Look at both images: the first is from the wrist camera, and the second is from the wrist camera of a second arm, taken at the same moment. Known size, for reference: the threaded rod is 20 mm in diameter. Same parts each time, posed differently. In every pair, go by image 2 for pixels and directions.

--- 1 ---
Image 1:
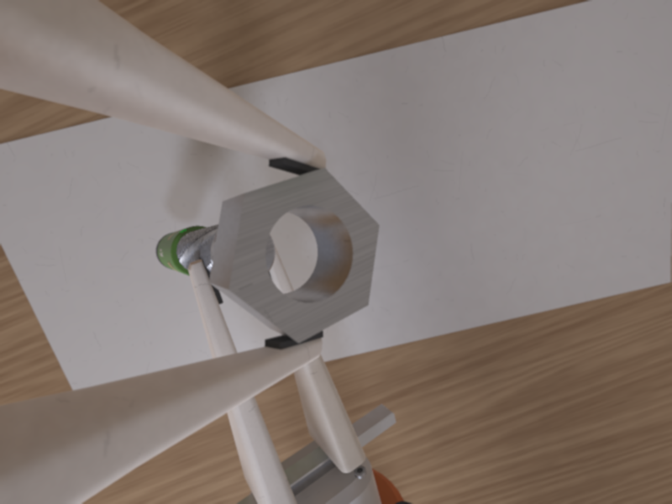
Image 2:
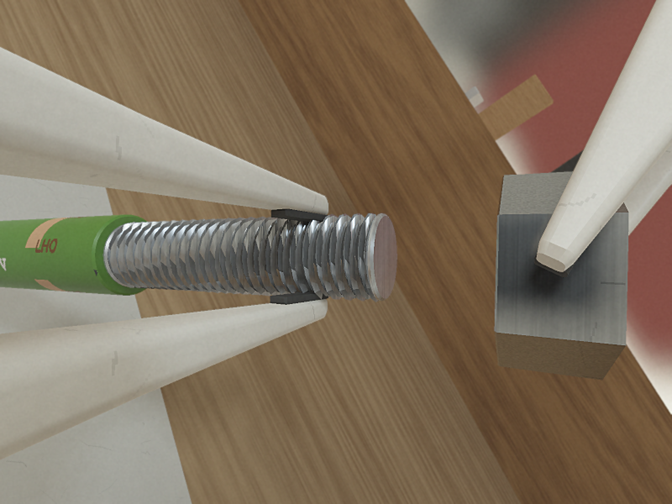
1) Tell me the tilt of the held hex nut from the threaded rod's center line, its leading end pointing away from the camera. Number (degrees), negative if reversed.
1

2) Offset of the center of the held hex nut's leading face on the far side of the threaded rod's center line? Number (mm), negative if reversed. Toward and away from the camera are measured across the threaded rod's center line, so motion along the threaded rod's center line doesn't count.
-0.8

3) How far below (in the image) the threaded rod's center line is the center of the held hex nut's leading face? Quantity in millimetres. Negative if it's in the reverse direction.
2.4
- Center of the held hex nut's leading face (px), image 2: (500, 270)

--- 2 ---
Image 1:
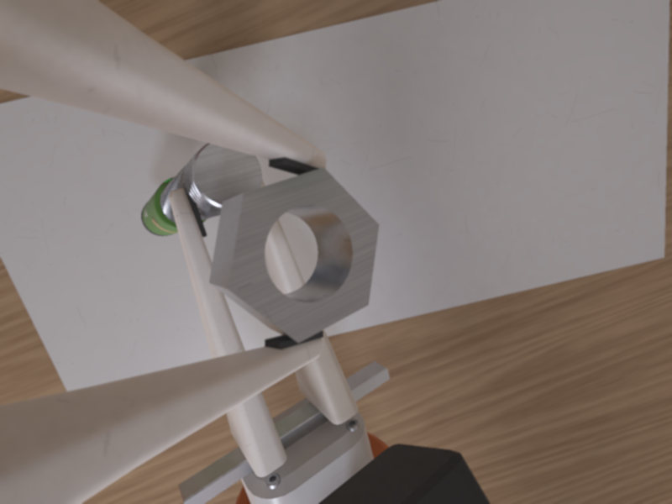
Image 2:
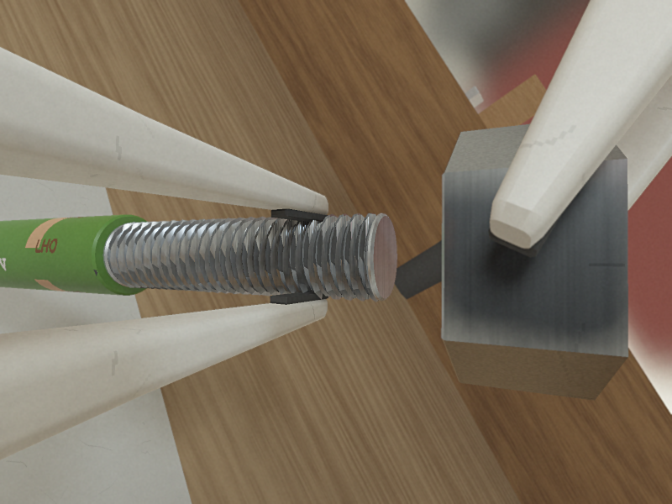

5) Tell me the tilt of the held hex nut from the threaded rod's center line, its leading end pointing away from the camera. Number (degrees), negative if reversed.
0

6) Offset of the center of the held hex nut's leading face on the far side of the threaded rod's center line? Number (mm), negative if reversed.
-23.2

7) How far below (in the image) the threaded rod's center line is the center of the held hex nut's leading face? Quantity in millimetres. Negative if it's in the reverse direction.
-0.2
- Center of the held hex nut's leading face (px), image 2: (458, 256)

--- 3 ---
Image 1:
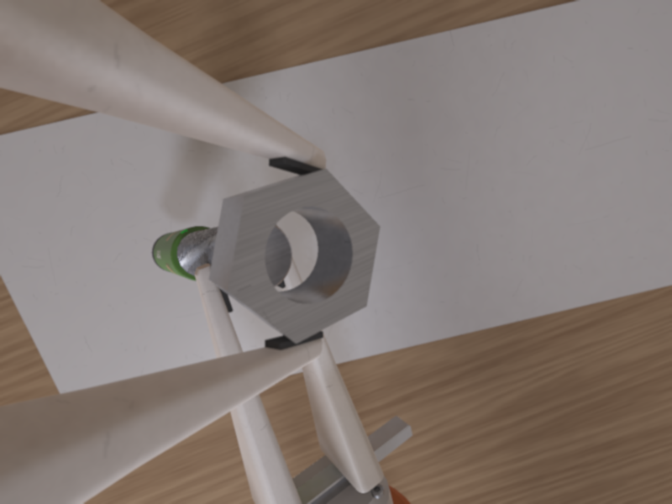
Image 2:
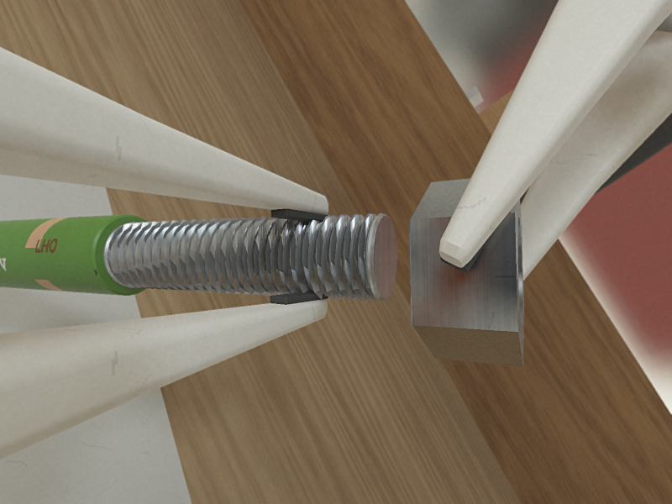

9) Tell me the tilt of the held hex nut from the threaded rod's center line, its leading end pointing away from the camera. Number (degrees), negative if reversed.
3

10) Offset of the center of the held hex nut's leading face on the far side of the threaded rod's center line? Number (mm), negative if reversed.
0.7

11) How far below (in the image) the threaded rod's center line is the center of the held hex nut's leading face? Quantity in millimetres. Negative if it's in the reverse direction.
2.6
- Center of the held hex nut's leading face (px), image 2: (431, 269)

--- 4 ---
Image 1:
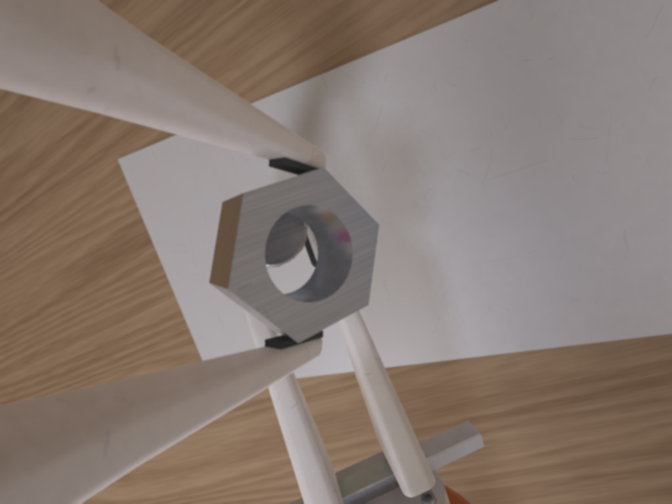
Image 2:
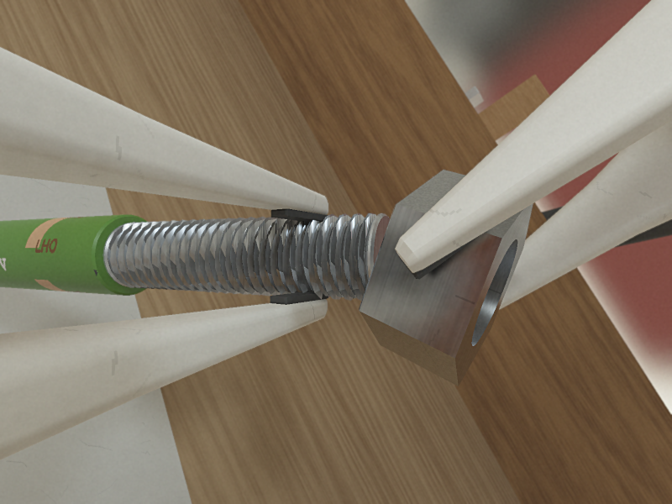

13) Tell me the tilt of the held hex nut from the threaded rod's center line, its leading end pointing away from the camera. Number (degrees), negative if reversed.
7

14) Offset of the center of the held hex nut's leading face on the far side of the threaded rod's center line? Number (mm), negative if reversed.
-6.4

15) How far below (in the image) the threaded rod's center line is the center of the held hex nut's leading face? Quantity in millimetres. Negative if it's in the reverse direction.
0.5
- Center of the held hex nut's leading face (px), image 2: (409, 259)
